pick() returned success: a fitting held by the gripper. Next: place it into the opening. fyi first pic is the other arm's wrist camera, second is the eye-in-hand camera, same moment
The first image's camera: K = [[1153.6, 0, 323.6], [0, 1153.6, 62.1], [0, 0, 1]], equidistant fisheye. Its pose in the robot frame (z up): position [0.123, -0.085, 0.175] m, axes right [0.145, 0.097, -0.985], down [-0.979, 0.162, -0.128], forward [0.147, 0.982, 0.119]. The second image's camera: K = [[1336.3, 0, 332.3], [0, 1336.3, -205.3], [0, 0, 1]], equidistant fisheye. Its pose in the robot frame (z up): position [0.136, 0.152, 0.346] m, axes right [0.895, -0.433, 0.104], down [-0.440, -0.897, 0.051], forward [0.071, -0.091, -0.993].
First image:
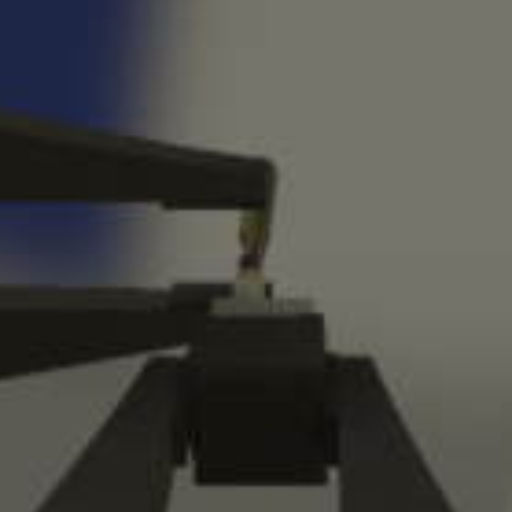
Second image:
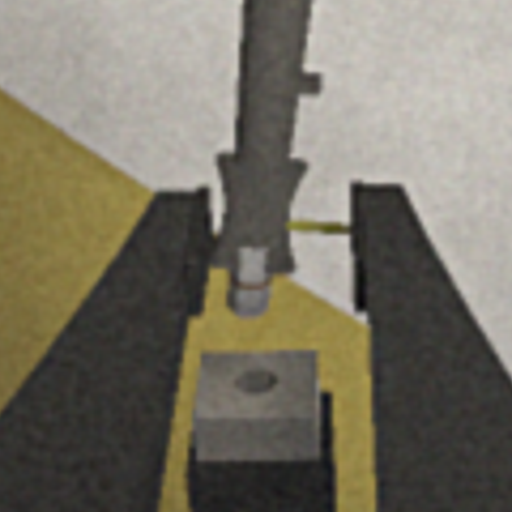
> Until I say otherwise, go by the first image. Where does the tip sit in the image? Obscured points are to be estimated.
[247, 303]
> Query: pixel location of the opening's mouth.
[265, 343]
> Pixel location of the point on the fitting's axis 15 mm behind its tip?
[252, 251]
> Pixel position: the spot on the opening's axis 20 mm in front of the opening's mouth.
[271, 285]
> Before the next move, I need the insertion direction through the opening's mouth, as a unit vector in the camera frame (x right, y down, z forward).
[0.00, 0.24, -0.97]
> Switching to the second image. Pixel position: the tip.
[247, 307]
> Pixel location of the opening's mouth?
[256, 381]
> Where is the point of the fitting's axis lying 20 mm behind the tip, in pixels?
[261, 158]
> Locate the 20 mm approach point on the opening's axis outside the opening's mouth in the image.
[244, 246]
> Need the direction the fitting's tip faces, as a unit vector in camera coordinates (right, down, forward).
[-0.11, 0.97, 0.20]
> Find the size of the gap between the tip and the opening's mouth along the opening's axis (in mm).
13.5
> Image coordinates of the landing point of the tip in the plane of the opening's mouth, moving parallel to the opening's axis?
[255, 397]
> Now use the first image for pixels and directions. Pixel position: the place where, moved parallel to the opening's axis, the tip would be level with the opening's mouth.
[242, 343]
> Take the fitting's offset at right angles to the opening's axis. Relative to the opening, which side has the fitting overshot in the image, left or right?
Left
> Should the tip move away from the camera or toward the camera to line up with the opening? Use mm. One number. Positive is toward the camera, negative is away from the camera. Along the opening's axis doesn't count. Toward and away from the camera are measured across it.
0.4
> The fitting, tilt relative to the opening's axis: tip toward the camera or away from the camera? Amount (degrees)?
9 degrees away
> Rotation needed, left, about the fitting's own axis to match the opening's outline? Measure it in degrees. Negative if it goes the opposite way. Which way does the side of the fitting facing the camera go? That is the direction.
1
